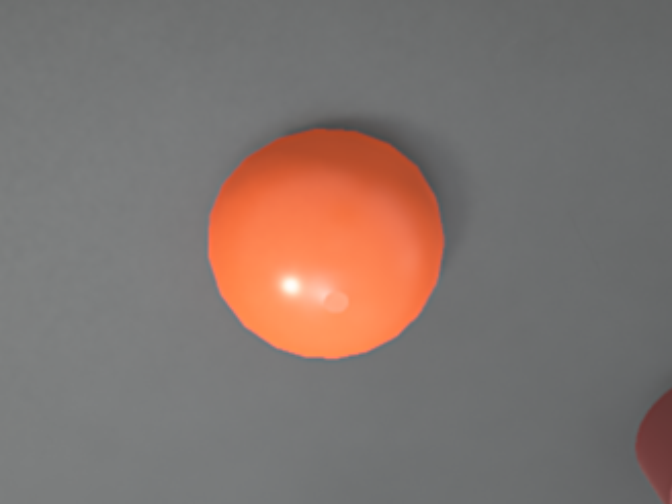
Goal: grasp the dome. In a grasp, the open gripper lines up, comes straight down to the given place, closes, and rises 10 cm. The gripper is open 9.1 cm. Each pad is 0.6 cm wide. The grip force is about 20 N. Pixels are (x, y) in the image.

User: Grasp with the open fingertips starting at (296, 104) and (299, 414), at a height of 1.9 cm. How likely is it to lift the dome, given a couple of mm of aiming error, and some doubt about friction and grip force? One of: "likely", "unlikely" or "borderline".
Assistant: borderline
